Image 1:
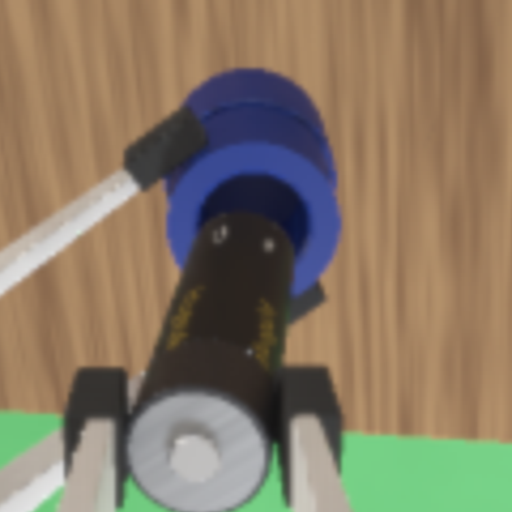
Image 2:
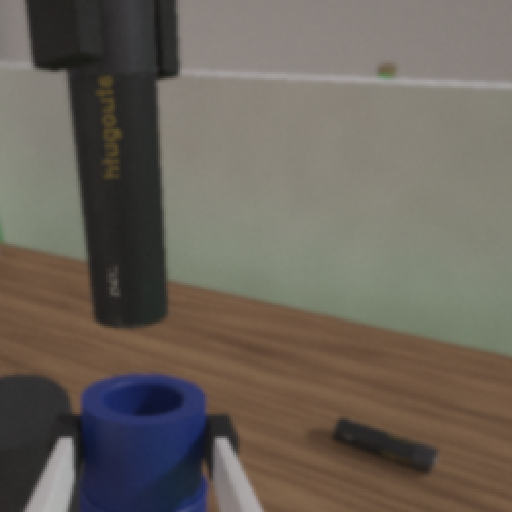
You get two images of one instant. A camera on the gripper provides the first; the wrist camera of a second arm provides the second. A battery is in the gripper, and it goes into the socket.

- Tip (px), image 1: (241, 261)
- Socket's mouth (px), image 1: (253, 227)
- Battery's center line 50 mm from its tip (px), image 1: (209, 397)
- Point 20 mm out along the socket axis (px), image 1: (255, 267)
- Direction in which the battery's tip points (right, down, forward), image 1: [0.11, -0.39, 0.92]
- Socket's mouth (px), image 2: (143, 396)
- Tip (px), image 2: (131, 316)
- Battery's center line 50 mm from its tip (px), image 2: (112, 85)
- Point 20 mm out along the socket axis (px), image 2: (143, 322)
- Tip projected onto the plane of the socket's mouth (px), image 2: (132, 398)
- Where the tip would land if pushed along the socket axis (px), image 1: (240, 218)
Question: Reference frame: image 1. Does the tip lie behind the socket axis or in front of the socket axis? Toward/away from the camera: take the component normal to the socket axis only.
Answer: In front
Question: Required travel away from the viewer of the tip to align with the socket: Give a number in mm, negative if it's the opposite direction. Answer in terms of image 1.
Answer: 2
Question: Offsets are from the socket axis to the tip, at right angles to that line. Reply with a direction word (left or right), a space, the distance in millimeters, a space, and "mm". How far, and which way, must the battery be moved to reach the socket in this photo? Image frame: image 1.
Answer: right 2 mm
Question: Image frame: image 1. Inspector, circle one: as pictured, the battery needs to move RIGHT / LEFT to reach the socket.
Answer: Right
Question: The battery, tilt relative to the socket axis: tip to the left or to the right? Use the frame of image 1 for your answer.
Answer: Right
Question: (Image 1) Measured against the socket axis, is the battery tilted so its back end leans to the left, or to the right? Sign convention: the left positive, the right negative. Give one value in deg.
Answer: 6
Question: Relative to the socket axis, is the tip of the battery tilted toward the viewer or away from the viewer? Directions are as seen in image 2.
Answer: Away
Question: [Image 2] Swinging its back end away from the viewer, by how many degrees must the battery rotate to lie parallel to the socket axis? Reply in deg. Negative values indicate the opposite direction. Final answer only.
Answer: 4
